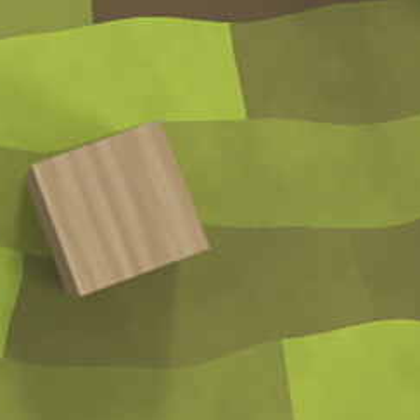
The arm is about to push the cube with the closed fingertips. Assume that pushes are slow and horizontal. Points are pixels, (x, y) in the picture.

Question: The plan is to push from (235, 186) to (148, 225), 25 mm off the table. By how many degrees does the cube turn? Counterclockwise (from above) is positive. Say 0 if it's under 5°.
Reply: -24
